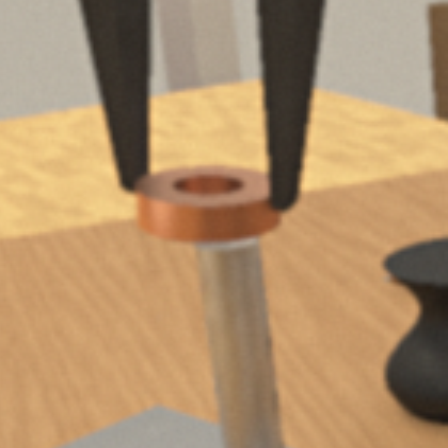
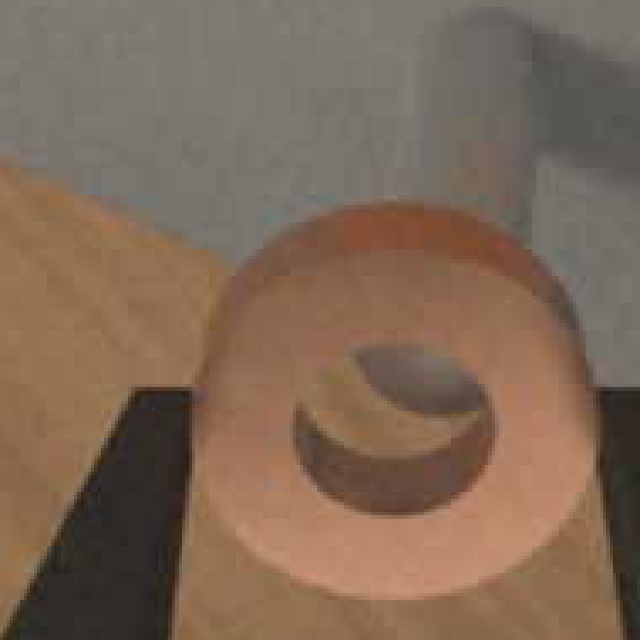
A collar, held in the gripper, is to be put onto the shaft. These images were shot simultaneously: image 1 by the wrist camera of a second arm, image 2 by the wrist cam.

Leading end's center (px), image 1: [209, 221]
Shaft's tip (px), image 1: [226, 240]
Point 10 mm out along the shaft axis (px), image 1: [220, 195]
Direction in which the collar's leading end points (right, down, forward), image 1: [-0.03, 0.91, 0.40]
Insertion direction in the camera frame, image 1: [0.08, 0.93, 0.36]
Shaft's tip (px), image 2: [436, 343]
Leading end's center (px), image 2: [393, 376]
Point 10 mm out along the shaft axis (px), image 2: [425, 408]
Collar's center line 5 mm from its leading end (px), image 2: [394, 410]
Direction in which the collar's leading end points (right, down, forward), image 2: [0.00, -0.41, 0.91]
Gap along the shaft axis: 4.5 mm
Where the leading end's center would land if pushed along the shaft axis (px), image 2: [399, 348]
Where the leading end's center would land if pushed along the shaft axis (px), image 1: [212, 241]
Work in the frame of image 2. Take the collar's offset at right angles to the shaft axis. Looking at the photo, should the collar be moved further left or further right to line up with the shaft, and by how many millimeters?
Further right, 2.9 mm
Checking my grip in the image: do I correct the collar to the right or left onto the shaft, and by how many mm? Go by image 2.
Right, 2.9 mm
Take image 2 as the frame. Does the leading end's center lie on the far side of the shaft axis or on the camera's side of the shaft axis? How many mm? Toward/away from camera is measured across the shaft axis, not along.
Far side, 1.1 mm
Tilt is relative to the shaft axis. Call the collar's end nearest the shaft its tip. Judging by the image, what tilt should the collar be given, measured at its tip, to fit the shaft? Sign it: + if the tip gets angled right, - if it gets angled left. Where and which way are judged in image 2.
7°
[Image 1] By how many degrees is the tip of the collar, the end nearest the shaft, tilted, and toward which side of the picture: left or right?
6° to the left
